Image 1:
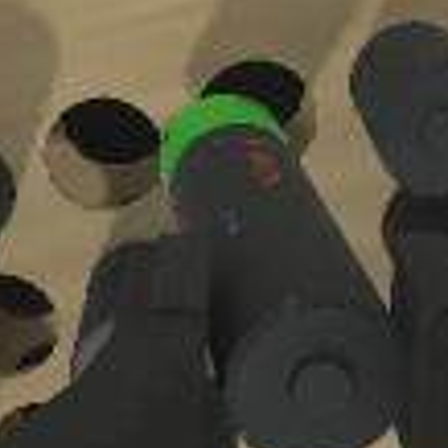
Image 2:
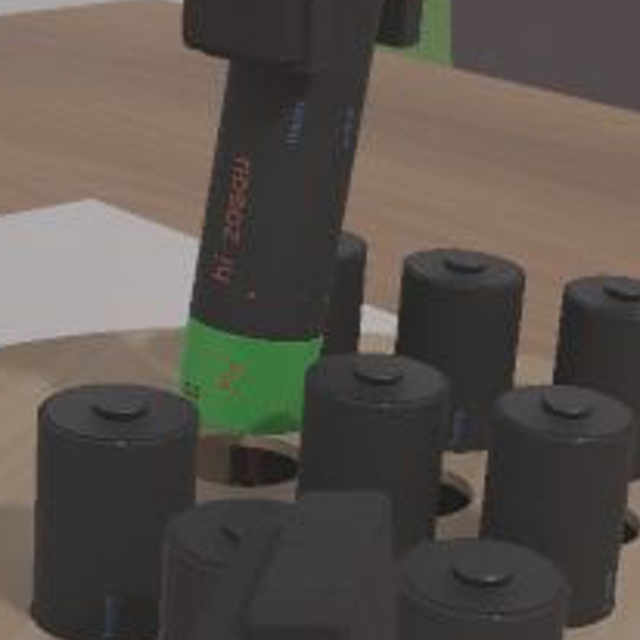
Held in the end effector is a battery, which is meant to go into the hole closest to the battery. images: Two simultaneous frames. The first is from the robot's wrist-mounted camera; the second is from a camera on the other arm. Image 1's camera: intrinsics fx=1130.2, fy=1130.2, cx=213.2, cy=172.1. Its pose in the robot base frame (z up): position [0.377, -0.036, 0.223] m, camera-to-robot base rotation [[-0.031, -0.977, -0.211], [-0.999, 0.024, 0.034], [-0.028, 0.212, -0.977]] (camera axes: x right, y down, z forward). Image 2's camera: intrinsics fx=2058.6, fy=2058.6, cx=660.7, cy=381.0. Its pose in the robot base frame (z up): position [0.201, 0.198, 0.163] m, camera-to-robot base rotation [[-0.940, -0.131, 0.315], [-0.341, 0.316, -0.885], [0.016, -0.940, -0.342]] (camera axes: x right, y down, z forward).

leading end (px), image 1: (222, 153)
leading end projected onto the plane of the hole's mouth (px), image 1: (221, 135)
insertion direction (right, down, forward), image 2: [-0.13, 0.93, 0.35]

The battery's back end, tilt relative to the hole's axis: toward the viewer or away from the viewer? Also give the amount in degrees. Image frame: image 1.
away, 2°

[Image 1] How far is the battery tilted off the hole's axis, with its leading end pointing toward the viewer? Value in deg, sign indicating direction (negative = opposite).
2
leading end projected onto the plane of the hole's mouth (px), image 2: (236, 475)
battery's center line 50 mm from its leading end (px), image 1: (288, 311)

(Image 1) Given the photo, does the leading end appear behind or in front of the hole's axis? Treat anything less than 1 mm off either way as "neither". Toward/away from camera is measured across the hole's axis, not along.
behind
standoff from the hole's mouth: 9.3 mm
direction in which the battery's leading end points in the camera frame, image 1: [-0.13, -0.35, 0.93]
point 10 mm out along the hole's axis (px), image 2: (246, 394)
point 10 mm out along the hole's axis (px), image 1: (258, 138)
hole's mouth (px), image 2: (242, 459)

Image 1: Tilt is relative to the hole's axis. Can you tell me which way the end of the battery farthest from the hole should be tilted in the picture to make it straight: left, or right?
Left

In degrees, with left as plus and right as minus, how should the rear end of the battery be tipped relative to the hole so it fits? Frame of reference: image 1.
+7°
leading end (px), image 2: (240, 414)
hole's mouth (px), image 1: (256, 119)

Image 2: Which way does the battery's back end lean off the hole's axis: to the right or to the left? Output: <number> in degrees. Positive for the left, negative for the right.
-6

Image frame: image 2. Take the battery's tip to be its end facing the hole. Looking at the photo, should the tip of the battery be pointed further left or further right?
It should be pointed further right.
